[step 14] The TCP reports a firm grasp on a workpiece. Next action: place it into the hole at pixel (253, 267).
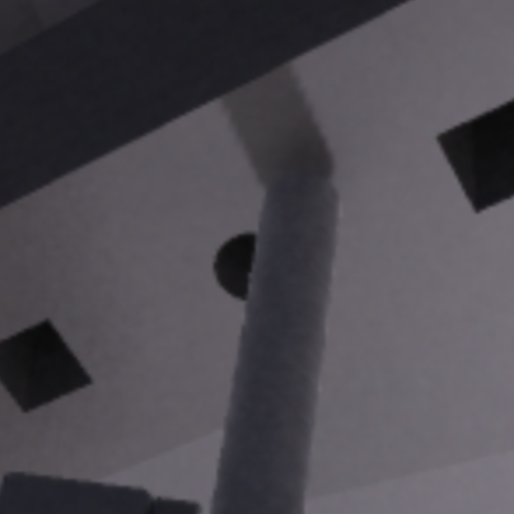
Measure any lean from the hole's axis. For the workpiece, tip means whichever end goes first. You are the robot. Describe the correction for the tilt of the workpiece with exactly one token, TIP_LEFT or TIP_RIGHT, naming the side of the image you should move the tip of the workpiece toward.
TIP_LEFT
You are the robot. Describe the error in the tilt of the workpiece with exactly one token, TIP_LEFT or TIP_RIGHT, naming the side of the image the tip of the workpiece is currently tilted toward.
TIP_RIGHT
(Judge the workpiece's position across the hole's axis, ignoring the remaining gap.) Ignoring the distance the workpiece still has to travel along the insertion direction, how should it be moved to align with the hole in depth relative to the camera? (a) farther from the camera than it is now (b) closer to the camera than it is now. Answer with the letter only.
a
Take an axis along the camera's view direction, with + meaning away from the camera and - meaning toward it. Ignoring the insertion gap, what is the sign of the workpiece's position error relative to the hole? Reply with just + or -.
-
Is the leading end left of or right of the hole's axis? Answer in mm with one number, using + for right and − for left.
2.5
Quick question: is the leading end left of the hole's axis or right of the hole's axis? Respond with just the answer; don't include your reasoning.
right
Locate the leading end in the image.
[301, 207]
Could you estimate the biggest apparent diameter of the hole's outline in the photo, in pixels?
81 px
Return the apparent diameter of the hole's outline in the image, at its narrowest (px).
69 px
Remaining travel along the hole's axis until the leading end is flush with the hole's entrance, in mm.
2.2 mm
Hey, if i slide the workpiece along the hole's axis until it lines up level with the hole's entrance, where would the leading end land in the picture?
[303, 187]
